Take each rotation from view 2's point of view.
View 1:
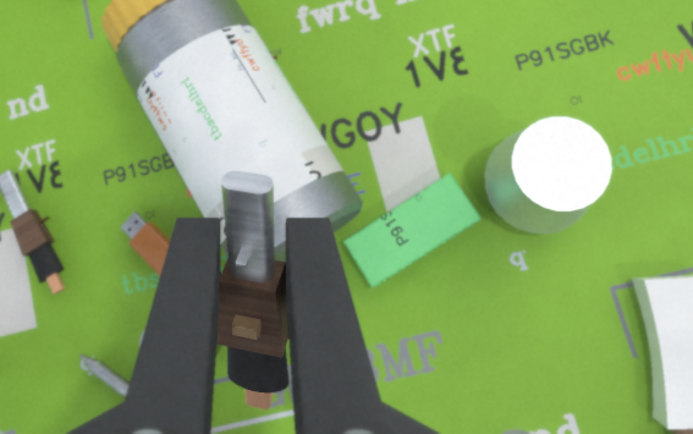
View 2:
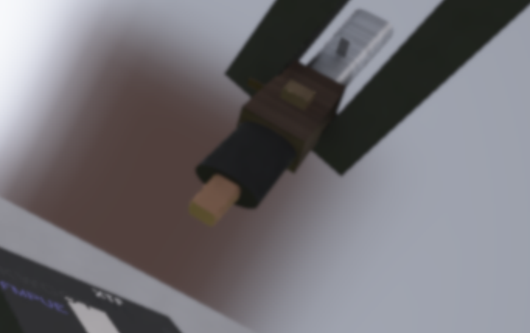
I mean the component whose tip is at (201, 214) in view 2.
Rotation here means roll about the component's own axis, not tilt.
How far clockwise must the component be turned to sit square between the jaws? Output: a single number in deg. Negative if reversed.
15
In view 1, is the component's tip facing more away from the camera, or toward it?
away
